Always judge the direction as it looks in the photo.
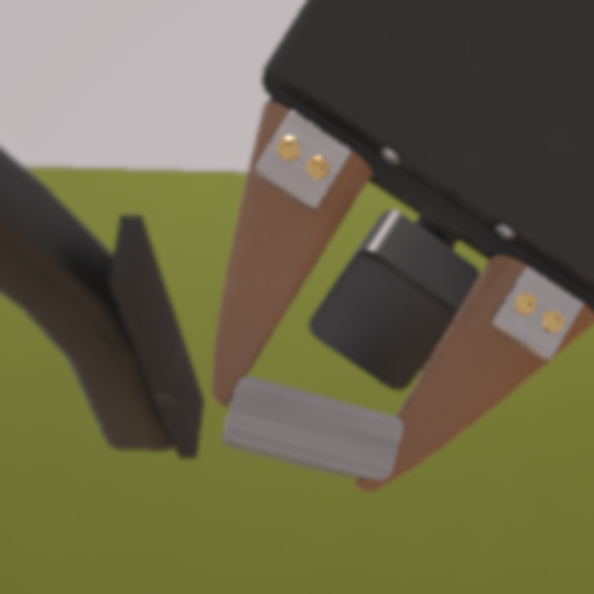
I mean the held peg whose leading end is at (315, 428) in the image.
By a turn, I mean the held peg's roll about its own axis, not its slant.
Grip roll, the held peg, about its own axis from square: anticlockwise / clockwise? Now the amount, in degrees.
Anticlockwise, 16.6 deg
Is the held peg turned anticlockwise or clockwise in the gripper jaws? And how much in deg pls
Anticlockwise, 16.6 deg
